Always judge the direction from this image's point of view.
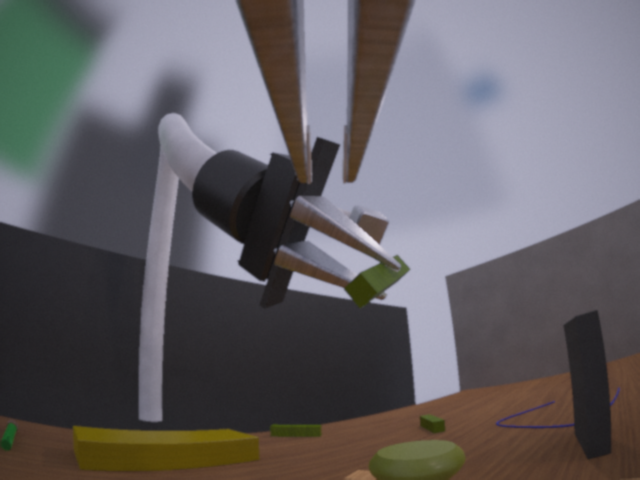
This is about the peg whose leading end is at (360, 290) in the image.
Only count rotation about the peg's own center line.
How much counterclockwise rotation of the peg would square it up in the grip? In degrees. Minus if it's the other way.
+20
